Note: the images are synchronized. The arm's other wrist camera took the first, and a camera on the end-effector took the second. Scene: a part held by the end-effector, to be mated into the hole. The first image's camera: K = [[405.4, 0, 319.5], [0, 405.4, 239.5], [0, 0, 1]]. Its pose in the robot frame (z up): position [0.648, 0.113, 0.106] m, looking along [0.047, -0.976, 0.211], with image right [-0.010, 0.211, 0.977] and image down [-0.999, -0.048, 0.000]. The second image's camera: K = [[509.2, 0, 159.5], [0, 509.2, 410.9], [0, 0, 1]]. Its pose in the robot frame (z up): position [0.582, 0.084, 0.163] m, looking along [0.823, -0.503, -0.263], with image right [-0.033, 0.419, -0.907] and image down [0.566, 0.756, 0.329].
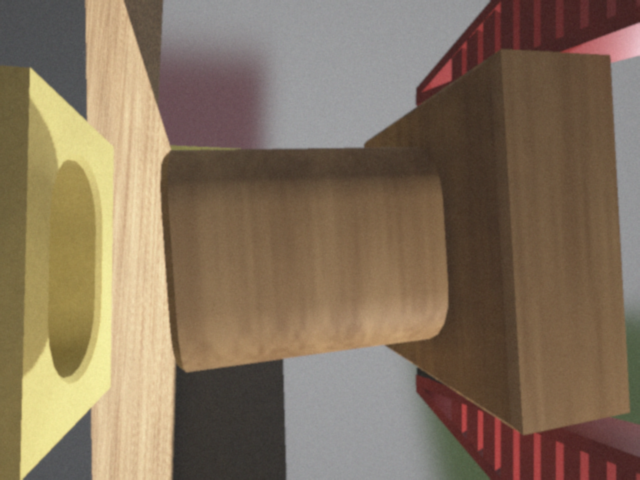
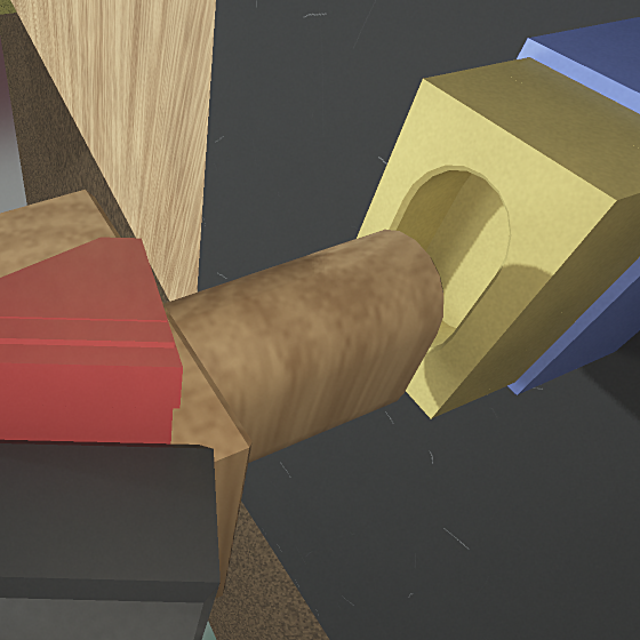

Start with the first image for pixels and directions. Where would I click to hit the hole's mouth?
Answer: [80, 266]
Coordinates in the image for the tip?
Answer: [172, 261]
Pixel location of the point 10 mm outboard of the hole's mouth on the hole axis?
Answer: [140, 266]
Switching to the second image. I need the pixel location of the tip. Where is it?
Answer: [385, 323]
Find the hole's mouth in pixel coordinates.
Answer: [427, 269]
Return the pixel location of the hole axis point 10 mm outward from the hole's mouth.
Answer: [387, 282]
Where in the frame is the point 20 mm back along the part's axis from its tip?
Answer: [290, 358]
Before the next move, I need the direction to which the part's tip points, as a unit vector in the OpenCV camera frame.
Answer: [0.92, -0.35, 0.19]
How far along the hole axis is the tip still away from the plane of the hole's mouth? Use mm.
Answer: 17 mm
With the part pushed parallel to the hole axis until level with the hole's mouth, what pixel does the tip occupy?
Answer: [453, 298]
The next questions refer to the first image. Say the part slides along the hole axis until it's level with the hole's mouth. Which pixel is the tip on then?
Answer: [61, 262]
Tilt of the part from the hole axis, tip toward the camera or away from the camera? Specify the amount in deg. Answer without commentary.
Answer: 1 degree toward
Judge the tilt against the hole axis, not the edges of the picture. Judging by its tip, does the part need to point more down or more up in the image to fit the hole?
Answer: up
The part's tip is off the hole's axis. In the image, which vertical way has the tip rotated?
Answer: Down
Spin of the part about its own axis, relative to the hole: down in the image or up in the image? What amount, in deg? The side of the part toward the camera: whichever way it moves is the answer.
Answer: 3 degrees down
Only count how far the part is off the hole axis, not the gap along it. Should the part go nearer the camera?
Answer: No
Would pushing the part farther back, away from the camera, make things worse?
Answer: No
